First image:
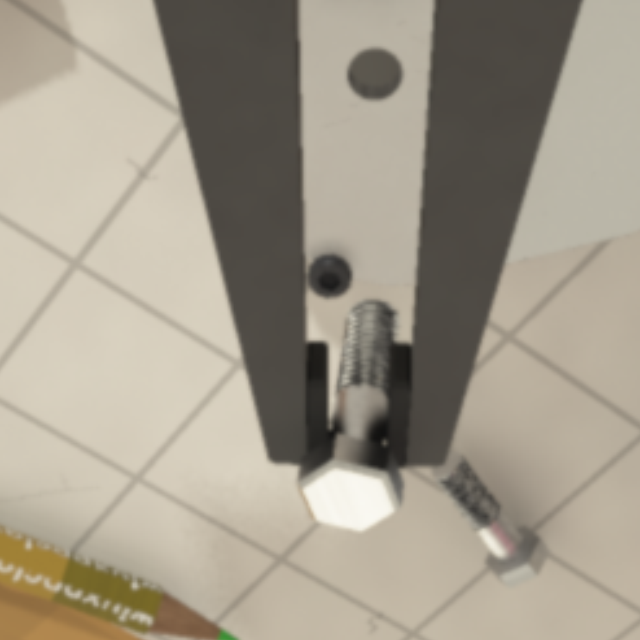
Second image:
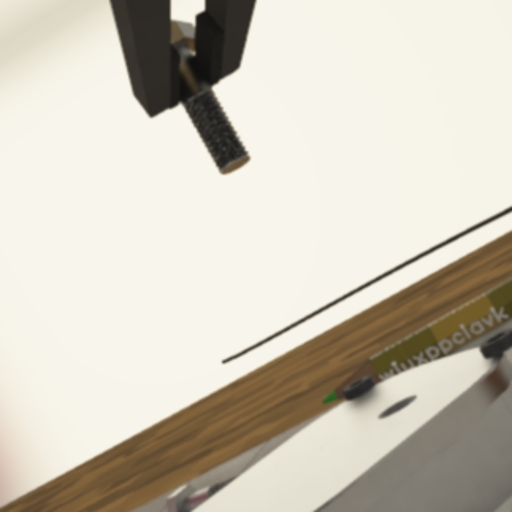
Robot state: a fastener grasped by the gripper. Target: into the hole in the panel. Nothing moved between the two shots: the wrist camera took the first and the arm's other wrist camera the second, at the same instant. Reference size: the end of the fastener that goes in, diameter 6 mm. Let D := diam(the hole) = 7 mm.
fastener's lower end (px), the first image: (373, 318)
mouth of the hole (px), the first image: (375, 74)
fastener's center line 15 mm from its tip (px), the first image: (359, 418)
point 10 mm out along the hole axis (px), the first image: (374, 114)
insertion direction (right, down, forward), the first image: [0.04, -0.73, 0.69]
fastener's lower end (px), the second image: (236, 166)
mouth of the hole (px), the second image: (397, 407)
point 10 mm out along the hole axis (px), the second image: (362, 350)
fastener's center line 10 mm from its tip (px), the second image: (207, 115)
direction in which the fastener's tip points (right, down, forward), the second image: [0.45, 0.86, -0.25]
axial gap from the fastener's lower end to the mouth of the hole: 45.2 mm
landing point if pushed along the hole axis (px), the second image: (385, 408)
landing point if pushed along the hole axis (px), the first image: (376, 108)
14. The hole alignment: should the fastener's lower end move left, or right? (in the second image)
right
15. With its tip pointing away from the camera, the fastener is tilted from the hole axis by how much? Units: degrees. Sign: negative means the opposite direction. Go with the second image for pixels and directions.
-9
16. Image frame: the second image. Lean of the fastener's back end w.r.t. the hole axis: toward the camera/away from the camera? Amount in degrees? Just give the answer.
9° away
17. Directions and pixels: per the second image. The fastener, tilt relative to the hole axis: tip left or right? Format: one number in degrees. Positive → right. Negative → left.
-2
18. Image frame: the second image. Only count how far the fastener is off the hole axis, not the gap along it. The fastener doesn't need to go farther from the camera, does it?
No, it doesn't.
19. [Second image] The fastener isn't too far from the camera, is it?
Yes, it is.
